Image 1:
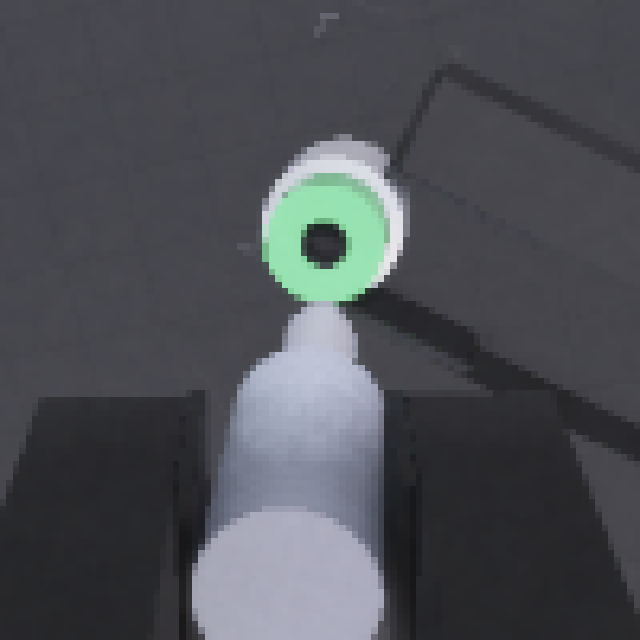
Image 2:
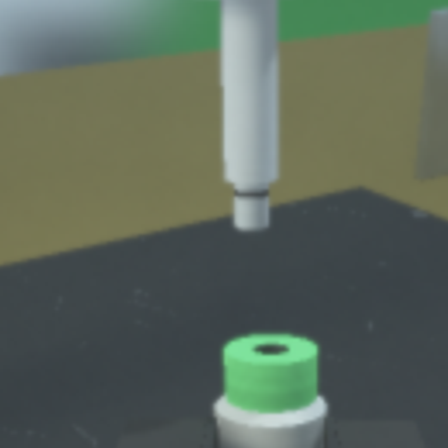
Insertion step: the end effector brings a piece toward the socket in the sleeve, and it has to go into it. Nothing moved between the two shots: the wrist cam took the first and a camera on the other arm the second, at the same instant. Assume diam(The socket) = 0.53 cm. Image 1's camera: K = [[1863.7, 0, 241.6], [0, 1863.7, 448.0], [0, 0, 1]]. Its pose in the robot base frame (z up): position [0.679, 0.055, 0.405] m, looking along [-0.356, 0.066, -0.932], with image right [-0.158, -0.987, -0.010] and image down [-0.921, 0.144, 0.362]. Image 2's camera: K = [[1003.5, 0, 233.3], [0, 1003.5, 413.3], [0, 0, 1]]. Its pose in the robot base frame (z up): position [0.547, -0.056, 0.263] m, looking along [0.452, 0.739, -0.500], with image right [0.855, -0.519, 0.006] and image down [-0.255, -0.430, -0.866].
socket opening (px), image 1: [324, 244]
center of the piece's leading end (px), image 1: [321, 320]
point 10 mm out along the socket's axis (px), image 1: [314, 264]
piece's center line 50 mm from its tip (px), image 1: [298, 503]
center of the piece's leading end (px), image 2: [252, 225]
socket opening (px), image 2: [271, 349]
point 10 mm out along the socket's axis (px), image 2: [271, 284]
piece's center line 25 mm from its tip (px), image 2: [249, 36]
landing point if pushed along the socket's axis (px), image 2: [252, 355]
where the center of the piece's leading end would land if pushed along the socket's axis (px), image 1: [340, 278]
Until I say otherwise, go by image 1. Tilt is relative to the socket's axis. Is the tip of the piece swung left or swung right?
It's swung left.
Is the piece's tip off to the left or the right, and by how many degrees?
The left, 4°
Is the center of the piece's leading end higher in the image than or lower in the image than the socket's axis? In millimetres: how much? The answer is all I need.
lower, 3.9 mm
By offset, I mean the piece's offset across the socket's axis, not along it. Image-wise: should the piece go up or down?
Up
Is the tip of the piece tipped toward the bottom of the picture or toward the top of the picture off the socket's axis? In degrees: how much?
up, 2 deg
